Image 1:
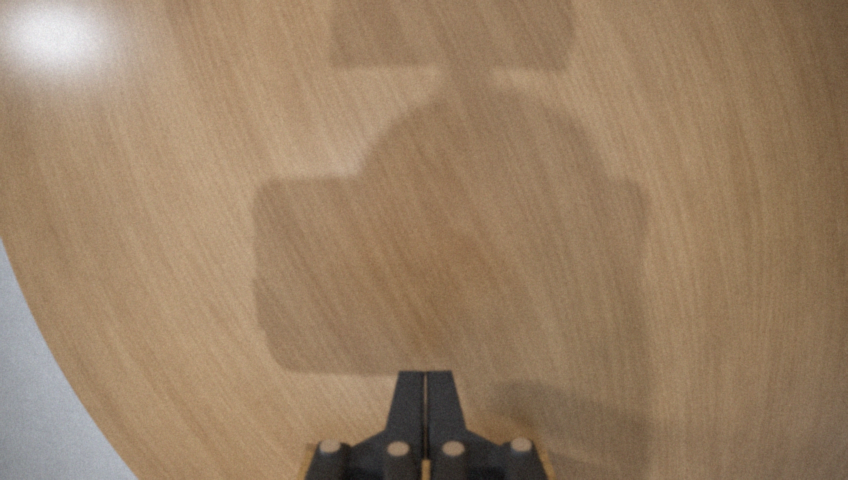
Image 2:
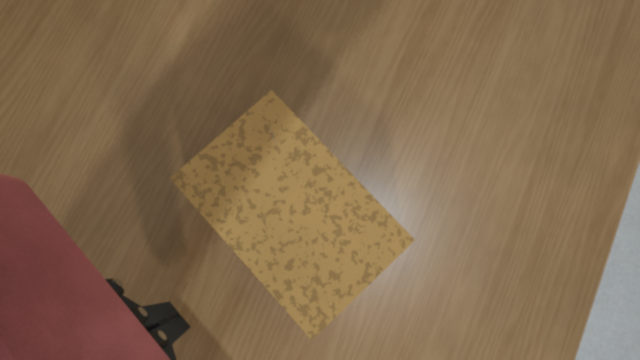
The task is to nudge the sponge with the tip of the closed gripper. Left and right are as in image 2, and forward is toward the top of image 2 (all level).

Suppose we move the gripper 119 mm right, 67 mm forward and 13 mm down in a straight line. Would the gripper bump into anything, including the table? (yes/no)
yes
